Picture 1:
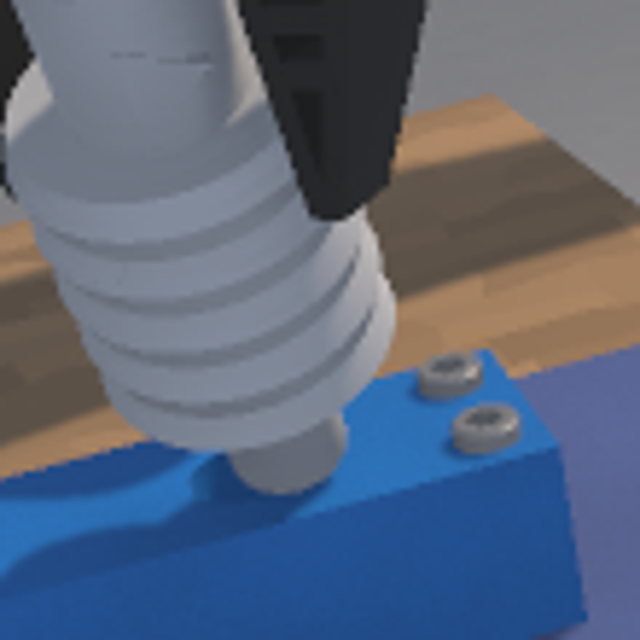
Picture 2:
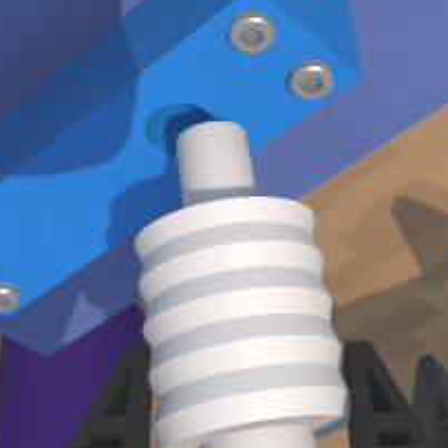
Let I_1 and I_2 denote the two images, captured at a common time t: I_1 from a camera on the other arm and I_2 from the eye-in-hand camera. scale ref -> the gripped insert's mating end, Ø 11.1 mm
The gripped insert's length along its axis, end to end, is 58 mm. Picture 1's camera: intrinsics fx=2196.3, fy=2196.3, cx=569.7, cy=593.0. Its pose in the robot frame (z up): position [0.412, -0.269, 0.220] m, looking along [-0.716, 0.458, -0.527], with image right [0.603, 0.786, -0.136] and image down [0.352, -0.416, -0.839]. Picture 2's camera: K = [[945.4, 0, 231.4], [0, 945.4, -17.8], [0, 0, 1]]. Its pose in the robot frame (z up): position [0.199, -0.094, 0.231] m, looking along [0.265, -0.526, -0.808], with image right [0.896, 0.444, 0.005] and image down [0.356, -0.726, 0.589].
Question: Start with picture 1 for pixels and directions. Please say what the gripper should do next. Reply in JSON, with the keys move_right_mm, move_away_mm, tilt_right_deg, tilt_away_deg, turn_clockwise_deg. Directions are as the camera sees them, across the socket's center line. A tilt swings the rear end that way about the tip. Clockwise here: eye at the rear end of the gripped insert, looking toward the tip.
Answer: {"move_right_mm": -4.3, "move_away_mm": 2.2, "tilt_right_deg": 5, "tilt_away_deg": 20, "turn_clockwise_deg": 0}
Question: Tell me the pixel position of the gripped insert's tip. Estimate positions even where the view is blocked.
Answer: (290,449)
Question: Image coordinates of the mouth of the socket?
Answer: (249,472)
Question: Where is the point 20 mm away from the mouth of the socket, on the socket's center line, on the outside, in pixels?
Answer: (202,280)
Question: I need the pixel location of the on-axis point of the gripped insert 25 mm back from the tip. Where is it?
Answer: (219,260)
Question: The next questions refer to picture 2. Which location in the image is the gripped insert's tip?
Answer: (210,136)
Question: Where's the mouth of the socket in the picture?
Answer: (181,130)
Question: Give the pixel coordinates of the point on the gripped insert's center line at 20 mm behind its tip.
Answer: (229,262)
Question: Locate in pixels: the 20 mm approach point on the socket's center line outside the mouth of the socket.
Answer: (175,231)
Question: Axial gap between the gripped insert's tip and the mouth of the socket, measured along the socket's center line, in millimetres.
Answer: 2.5 mm
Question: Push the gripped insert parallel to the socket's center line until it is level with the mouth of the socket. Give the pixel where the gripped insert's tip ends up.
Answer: (210,125)
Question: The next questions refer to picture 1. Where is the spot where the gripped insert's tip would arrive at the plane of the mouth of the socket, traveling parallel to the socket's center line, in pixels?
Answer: (295,472)
